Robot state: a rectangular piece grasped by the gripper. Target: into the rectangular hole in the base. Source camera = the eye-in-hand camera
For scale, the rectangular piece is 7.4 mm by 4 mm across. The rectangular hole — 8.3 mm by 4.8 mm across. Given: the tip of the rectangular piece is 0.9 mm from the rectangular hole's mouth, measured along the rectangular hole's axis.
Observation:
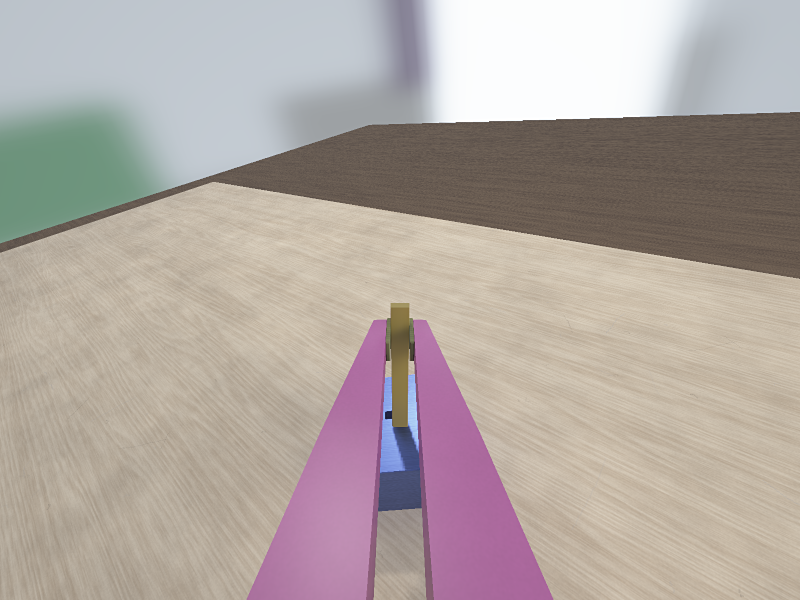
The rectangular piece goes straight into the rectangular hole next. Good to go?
Not yet. Tilt the rectangular piece's upper end 9.2° left and 5.1° toward the camera, pivoting on its tip. Shift the rectangular piece 2.2 mm left and 6.7 mm away from the camera. Then push it straight in.
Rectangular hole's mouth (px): (393, 414)
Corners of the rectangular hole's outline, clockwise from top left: (385, 411), (401, 409), (401, 417), (384, 419)
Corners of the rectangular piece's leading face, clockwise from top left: (392, 420), (407, 420), (407, 426), (392, 426)
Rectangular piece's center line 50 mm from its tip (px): (399, 336)
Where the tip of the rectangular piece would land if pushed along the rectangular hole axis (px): (400, 424)
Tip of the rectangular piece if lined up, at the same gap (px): (392, 413)
